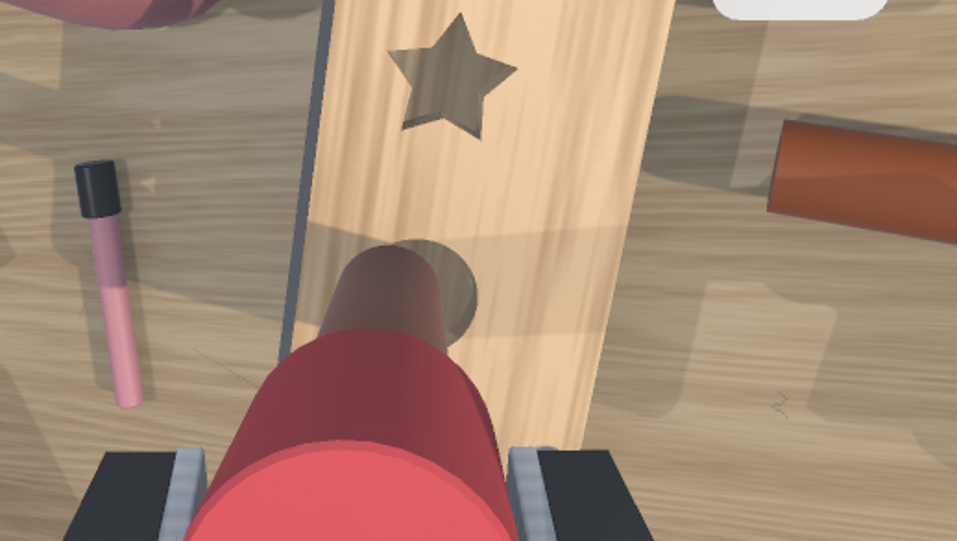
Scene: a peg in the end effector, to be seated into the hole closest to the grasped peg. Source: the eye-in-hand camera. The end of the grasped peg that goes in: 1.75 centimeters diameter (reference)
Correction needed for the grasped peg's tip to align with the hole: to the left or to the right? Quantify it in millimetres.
Right, 4.4 mm

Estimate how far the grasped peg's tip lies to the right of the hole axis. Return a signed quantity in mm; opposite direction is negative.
-4.4

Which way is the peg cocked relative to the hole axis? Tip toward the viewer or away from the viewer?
Away

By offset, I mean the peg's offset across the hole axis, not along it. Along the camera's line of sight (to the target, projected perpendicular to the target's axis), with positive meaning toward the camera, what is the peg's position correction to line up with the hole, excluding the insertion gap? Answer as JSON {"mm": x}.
{"mm": -1.9}

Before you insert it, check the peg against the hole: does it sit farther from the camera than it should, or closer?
Closer

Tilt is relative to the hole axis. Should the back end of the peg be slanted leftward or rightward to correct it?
It should be slanted rightward.

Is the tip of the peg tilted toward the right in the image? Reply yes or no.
yes

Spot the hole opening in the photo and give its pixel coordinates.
x=415, y=298

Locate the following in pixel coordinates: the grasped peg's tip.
x=388, y=297

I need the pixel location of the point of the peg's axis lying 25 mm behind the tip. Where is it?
x=383, y=334

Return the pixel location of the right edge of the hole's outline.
x=477, y=290

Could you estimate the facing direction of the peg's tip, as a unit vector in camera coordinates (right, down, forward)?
[0.07, -0.10, 0.99]

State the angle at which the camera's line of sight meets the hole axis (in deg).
22°

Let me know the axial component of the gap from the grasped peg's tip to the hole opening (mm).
2.5 mm

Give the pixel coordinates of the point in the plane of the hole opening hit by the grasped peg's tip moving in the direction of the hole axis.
x=387, y=291
